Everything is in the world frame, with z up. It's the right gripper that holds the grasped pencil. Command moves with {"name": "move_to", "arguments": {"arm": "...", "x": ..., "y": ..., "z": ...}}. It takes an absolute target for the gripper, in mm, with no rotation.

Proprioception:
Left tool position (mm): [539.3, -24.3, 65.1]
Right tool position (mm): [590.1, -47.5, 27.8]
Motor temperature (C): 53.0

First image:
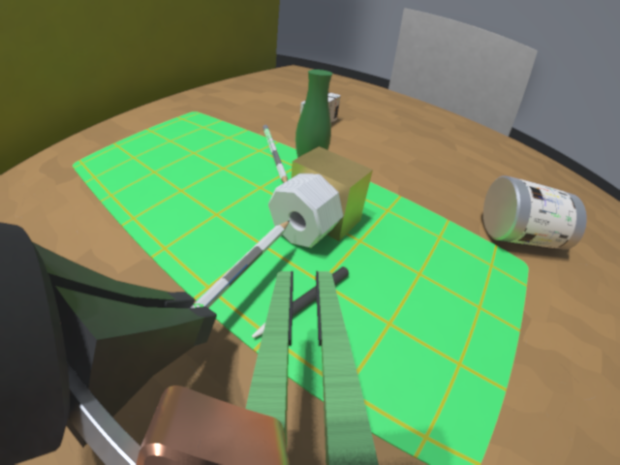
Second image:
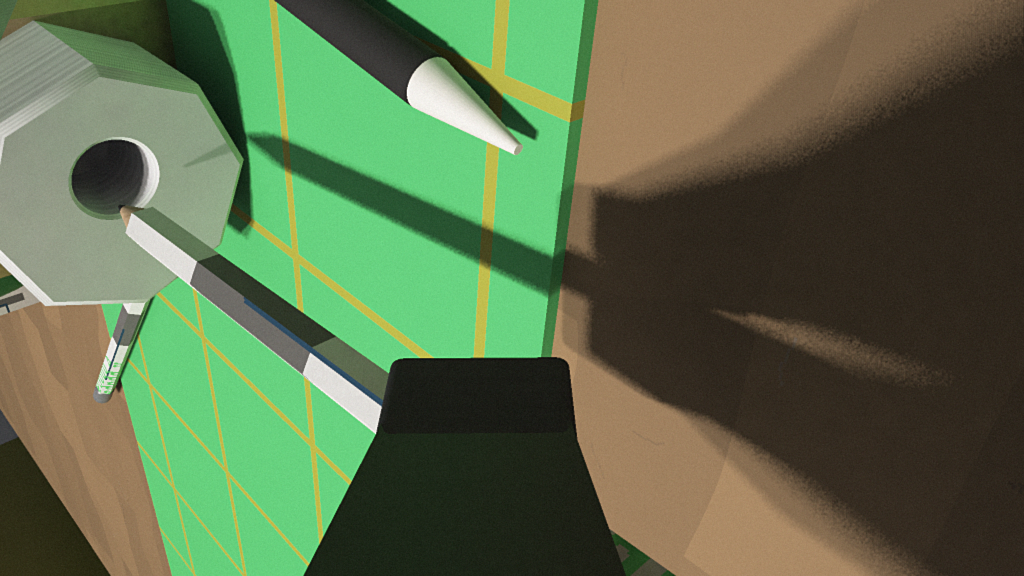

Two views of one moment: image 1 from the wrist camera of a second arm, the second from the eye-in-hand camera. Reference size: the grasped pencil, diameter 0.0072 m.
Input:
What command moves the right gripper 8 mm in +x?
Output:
{"name": "move_to", "arguments": {"arm": "right", "x": 598.1, "y": -47.5, "z": 27.8}}
